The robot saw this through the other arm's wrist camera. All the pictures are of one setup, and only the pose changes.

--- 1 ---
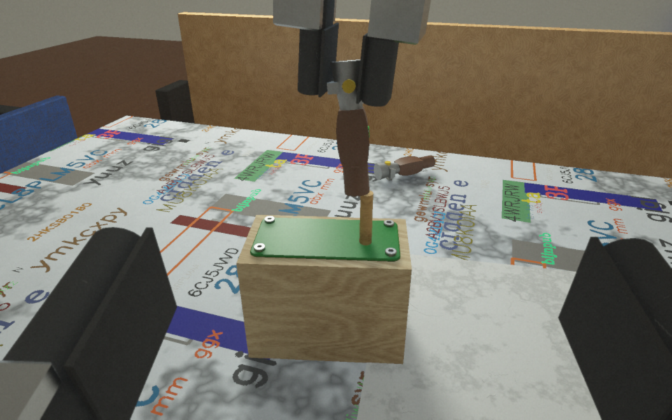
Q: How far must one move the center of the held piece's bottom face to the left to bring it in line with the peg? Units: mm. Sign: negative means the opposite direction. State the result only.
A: -5.3

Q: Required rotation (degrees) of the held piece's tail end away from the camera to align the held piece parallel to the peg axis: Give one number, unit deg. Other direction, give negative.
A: -12
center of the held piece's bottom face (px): (357, 193)

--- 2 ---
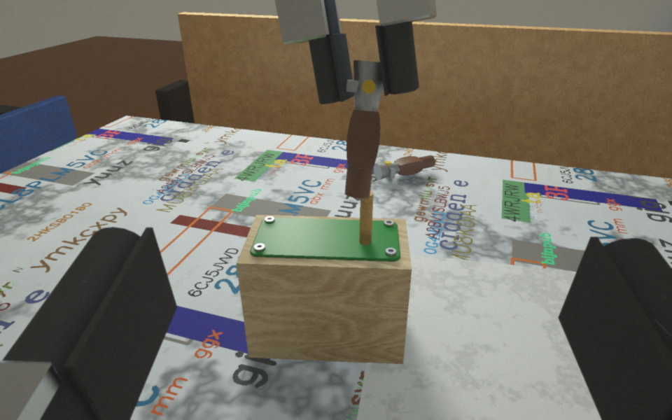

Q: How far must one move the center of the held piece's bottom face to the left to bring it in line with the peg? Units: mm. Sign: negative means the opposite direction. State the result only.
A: -5.3

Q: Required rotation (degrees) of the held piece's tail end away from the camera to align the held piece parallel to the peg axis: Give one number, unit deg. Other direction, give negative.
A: -14
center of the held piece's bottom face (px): (357, 195)

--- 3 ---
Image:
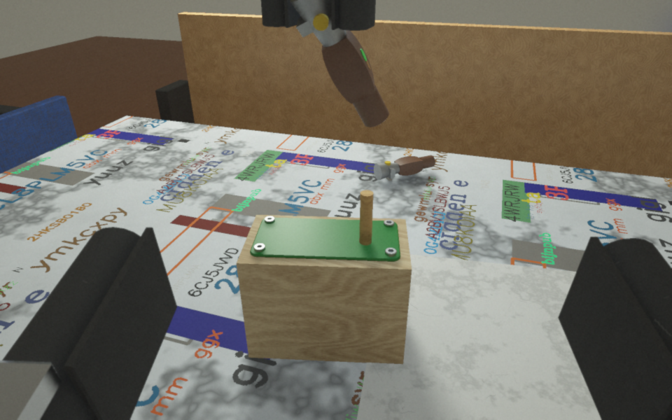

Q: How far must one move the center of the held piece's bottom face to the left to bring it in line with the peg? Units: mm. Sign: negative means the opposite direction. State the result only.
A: 3.8

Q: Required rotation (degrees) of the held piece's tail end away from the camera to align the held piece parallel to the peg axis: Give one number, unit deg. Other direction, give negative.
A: 13
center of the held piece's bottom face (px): (376, 118)

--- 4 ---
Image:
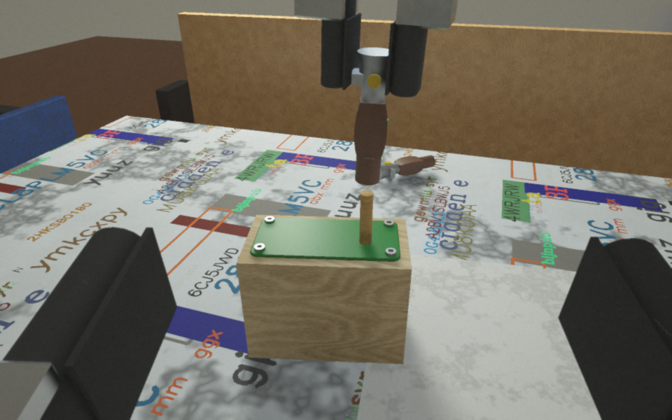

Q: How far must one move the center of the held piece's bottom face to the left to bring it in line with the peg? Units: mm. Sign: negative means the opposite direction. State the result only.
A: -0.1

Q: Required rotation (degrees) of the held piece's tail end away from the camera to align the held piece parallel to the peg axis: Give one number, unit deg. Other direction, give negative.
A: 1
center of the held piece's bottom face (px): (367, 180)

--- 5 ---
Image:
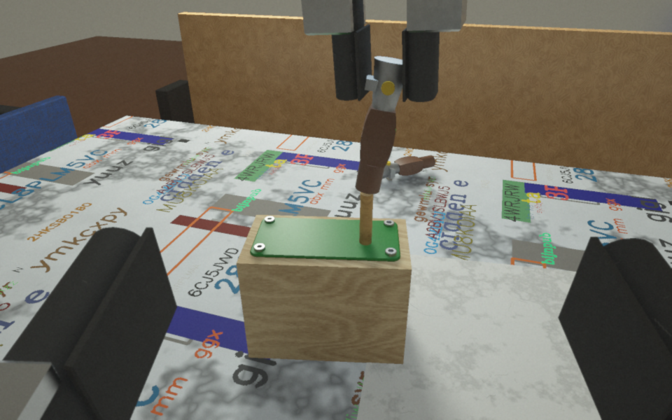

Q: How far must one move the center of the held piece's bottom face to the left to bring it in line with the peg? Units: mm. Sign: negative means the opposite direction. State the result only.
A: 0.1

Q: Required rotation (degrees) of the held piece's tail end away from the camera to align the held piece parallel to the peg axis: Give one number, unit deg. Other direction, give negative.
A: -4
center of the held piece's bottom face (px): (367, 189)

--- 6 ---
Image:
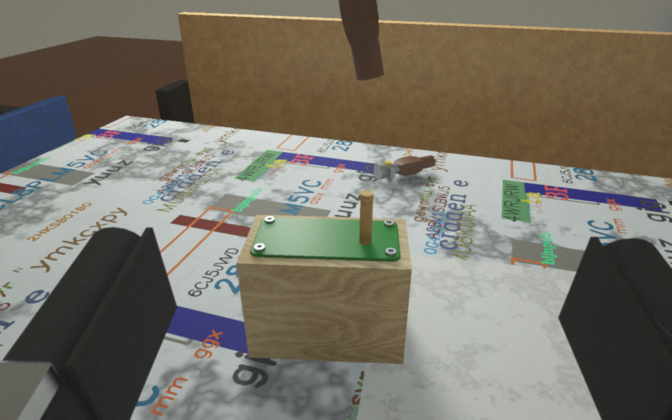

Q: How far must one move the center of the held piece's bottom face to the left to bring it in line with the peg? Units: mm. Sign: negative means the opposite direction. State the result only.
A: 0.1

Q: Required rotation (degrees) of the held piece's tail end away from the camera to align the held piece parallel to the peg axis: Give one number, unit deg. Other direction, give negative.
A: -6
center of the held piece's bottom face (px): (370, 77)

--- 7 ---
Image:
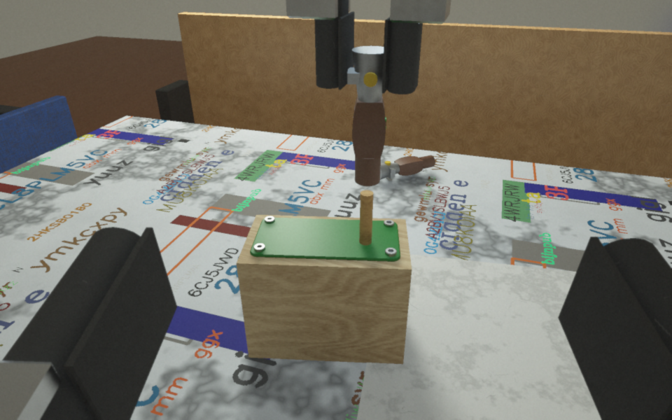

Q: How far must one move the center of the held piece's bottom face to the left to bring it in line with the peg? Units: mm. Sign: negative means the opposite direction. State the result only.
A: 0.0

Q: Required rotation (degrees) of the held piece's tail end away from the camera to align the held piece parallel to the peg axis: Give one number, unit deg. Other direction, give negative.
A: 0
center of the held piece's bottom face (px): (367, 180)

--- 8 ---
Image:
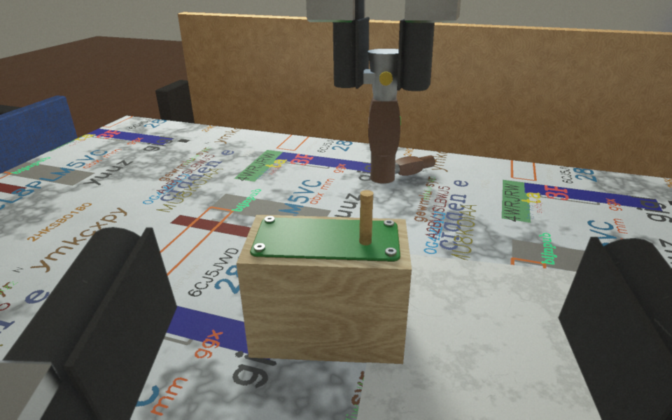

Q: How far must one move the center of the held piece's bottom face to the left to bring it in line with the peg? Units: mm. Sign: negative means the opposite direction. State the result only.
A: 8.4

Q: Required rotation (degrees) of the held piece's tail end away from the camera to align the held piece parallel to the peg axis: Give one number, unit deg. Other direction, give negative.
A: -4
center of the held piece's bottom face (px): (382, 179)
